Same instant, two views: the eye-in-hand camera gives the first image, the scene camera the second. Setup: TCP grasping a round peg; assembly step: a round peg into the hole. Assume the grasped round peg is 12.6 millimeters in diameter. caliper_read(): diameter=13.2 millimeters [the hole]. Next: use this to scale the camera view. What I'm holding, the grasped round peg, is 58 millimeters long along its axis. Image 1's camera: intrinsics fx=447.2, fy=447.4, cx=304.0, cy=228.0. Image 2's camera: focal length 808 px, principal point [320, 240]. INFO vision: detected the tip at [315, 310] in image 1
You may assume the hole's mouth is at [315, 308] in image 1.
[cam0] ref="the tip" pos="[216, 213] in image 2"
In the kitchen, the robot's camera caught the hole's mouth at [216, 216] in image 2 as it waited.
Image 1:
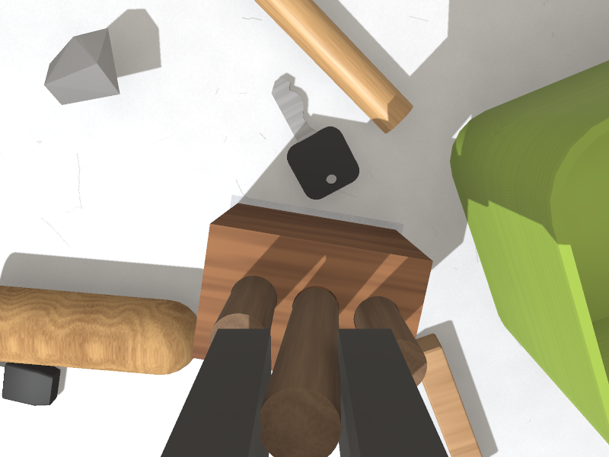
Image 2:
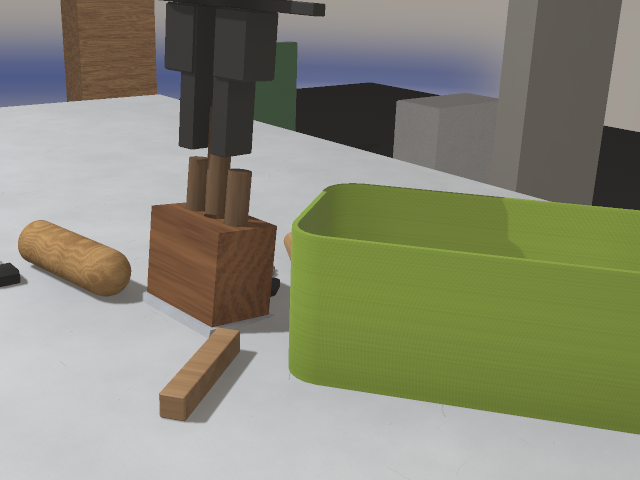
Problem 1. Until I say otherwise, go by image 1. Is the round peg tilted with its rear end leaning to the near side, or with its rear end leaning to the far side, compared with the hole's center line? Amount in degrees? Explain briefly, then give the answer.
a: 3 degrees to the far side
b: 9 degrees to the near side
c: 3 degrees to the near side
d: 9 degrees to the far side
Tip at [315, 310]
50 mm back along its center line: [302, 401]
If it were straight, that would be at [323, 413]
The difference has a component of 13.0 px to the near side
At about 5.52 px/mm, that's 13.0 / 5.52 = 2.4 mm
Its rear end leans asin(2.4 / 50) = 3° that way, so its tip points to the far side
Answer: c
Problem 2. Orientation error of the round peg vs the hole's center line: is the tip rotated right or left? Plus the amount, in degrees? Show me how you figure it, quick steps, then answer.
Tip at [315, 310]
50 mm back along its center line: [302, 401]
If it were straight, that would be at [323, 413]
The difference has a component of 19.6 px left
At about 5.99 px/mm, that's 19.6 / 5.99 = 3.3 mm
Its rear end leans asin(3.3 / 50) = 4° that way, so its tip points right
Answer: 4 degrees right
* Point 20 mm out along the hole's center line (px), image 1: [317, 337]
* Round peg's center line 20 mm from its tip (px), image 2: [218, 176]
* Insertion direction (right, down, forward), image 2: [-0.11, 0.96, 0.26]
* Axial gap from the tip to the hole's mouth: 1.7 mm
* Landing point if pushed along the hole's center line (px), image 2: [216, 216]
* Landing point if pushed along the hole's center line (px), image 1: [315, 308]
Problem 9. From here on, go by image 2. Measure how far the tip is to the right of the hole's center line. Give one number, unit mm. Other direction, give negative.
0.1
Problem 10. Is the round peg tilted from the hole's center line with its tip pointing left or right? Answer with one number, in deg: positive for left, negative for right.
-1
